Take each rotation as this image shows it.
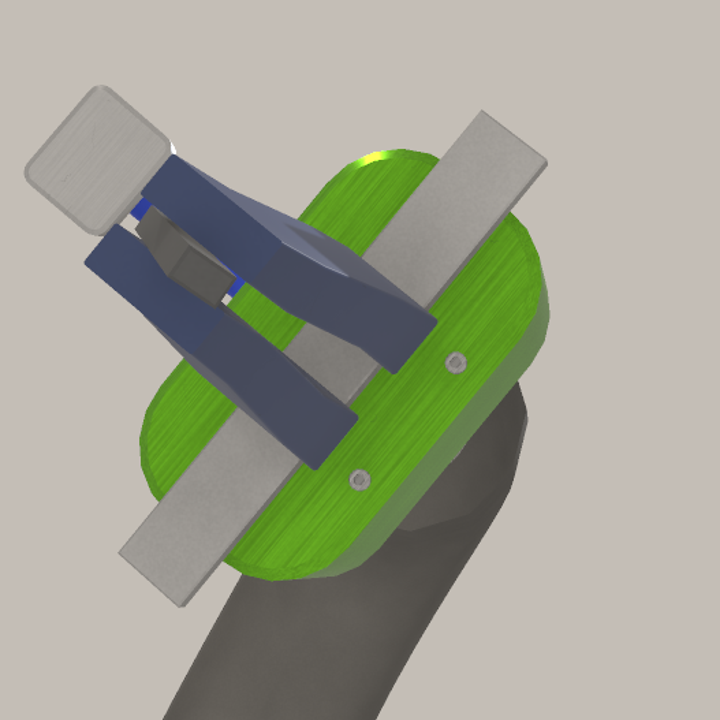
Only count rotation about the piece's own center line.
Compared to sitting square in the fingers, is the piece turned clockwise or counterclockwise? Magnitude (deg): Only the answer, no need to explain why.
Counterclockwise, 4°

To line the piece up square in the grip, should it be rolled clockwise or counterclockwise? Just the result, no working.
Clockwise
